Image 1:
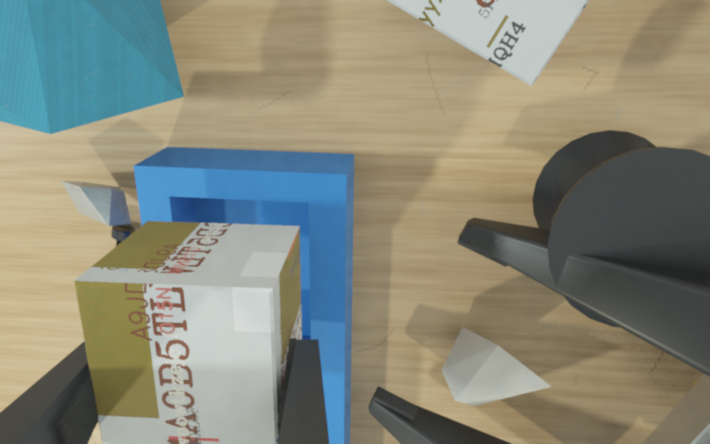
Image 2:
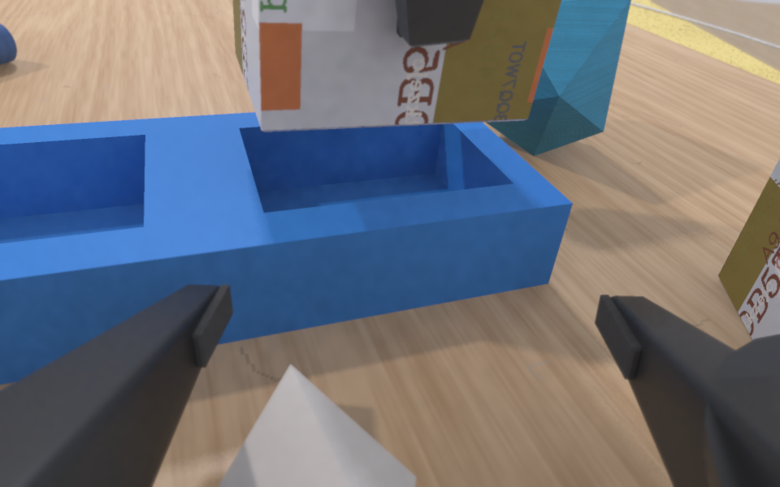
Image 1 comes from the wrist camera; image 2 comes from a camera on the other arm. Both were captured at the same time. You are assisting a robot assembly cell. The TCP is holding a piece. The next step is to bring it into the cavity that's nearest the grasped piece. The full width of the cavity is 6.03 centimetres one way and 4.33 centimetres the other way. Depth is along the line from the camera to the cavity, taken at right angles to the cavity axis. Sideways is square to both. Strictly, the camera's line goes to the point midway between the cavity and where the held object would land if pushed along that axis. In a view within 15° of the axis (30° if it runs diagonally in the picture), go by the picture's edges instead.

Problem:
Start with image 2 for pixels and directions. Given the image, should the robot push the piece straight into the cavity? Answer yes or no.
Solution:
No. Swing the piece's back end 2° to the left, pivoting on its leading end. Move the piece 0.12 cm away from the viewer. Then push it straight in.

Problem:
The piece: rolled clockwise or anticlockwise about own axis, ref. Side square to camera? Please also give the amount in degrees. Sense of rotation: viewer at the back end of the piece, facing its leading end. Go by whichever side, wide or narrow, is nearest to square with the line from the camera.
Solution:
20° anticlockwise
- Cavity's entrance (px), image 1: (243, 287)
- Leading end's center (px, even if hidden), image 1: (230, 317)
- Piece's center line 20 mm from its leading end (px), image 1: (209, 356)
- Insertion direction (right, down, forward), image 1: [0.09, -0.36, 0.93]
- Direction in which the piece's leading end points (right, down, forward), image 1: [0.05, -0.34, 0.94]
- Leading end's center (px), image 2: (374, 87)
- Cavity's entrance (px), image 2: (369, 154)
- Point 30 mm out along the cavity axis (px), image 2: (376, 34)
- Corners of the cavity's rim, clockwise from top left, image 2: (238, 128), (443, 113), (514, 183), (263, 212)
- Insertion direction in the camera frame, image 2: [-0.07, 0.82, 0.57]
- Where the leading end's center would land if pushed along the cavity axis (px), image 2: (370, 156)
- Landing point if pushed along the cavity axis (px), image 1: (247, 288)

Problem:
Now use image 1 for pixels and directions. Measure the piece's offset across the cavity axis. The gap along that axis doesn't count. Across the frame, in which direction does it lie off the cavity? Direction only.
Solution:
right

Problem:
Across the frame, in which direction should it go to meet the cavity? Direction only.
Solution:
left

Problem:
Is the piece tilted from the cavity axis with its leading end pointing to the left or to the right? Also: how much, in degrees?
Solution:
1° left

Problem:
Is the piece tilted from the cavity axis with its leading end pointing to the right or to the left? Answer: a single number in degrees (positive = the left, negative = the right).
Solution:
1
